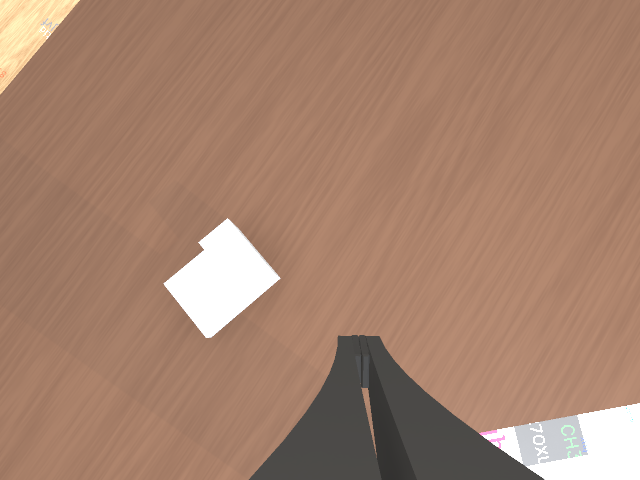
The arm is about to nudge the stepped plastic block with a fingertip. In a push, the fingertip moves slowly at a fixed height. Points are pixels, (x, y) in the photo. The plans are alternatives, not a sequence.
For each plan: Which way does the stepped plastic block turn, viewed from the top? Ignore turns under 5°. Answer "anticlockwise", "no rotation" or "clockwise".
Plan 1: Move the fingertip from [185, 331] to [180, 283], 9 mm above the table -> clockwise
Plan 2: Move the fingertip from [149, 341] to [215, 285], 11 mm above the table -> no rotation
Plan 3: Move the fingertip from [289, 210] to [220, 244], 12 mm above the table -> anticlockwise
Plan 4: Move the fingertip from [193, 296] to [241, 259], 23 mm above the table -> no rotation
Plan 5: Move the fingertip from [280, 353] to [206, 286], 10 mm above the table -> clockwise
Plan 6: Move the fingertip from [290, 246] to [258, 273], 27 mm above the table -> clockwise
